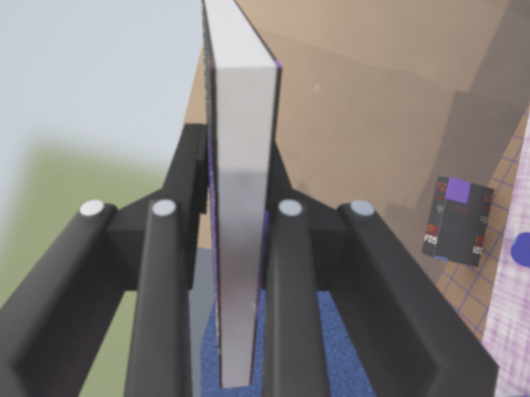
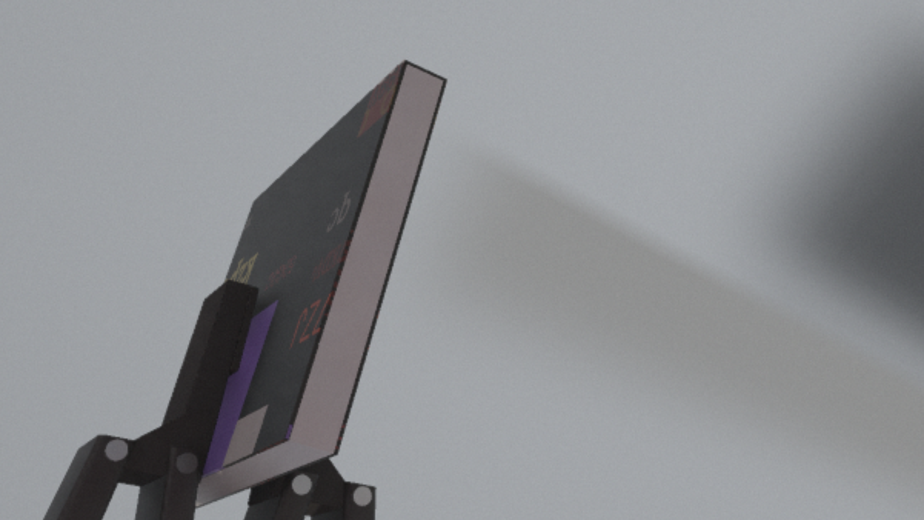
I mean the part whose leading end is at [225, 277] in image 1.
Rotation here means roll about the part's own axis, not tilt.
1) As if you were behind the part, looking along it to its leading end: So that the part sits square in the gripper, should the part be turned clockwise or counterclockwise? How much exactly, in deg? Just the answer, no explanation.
clockwise, 5 degrees
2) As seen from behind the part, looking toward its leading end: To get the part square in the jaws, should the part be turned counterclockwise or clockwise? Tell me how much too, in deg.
clockwise, 5 degrees
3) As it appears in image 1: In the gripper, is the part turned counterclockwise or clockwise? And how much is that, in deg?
counterclockwise, 5 degrees
